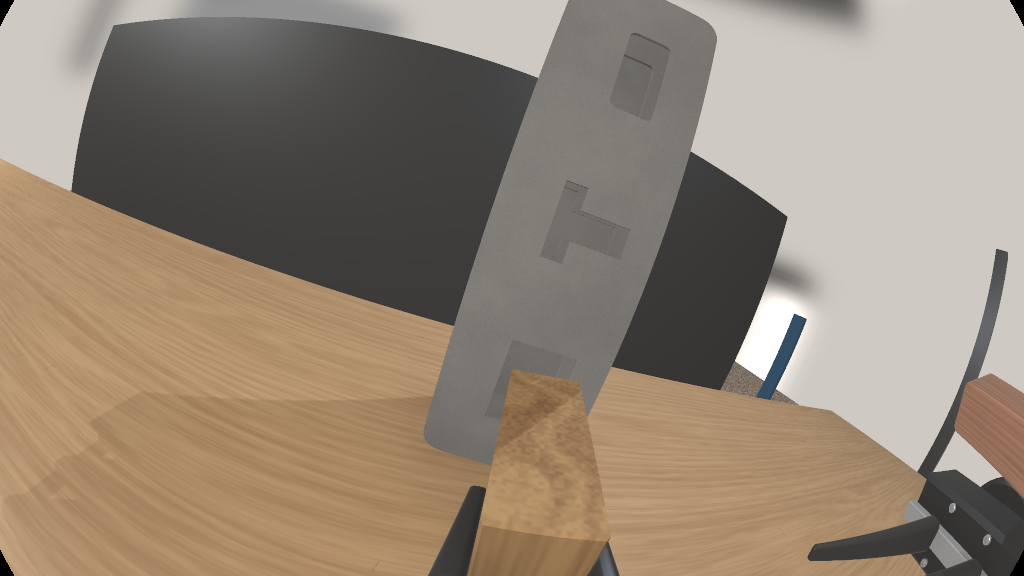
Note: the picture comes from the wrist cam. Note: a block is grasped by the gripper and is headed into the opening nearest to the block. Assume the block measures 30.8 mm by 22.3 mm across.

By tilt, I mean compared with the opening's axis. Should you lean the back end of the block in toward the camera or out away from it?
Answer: away

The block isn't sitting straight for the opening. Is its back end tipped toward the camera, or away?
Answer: Toward

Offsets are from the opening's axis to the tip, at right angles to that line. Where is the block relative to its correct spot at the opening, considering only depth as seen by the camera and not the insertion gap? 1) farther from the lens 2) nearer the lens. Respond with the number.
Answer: 1

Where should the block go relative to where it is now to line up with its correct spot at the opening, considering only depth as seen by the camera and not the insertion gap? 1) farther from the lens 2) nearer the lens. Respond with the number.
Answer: 2

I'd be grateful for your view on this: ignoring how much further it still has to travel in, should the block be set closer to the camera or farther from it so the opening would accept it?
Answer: closer

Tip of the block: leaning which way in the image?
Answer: Right

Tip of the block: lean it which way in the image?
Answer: Left

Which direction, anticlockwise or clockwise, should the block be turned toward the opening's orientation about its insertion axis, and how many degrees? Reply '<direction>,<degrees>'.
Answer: clockwise,8.0

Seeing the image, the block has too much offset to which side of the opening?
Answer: The right

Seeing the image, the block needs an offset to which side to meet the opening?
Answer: The left
